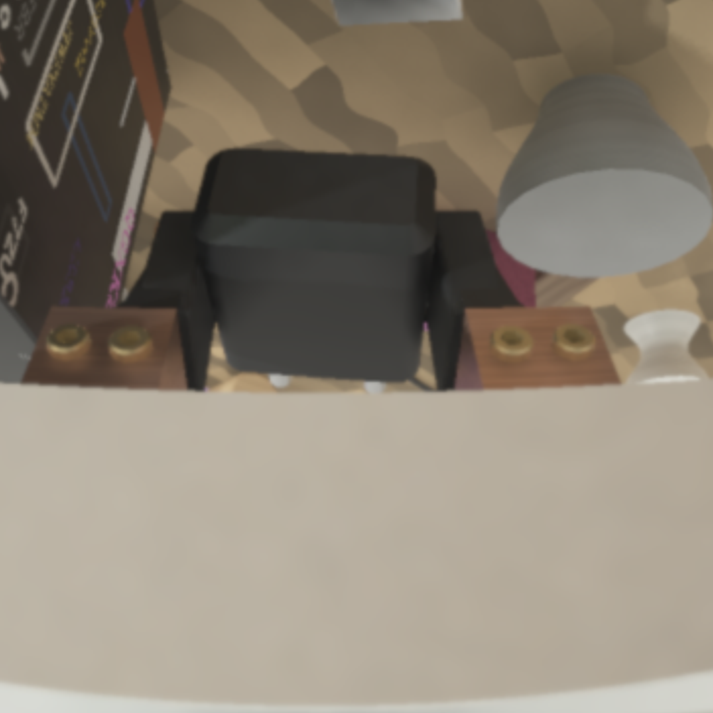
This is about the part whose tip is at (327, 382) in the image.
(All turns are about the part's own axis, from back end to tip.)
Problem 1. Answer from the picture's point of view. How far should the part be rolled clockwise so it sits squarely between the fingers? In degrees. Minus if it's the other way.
-6
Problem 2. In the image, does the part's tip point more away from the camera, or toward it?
away
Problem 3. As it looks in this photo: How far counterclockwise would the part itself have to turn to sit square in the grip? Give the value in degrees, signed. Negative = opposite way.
6
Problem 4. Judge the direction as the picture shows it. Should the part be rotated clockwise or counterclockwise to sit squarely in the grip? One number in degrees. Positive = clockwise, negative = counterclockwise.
-6
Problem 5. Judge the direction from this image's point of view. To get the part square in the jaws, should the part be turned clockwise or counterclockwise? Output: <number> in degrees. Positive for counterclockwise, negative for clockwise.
6
